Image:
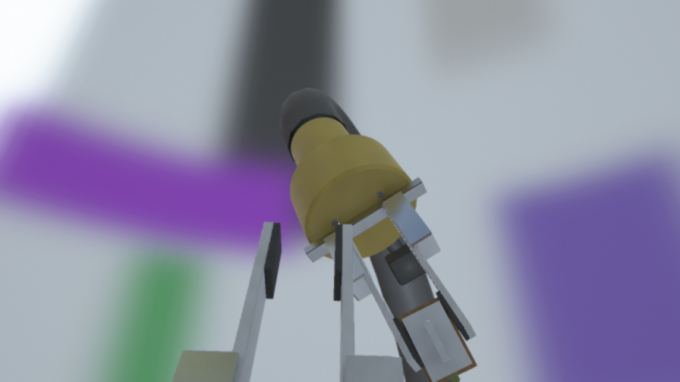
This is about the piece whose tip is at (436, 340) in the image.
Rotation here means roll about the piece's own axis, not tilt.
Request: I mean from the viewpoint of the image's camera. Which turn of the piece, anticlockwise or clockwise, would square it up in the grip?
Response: Anticlockwise
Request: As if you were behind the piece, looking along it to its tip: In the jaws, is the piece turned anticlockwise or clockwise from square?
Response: Anticlockwise
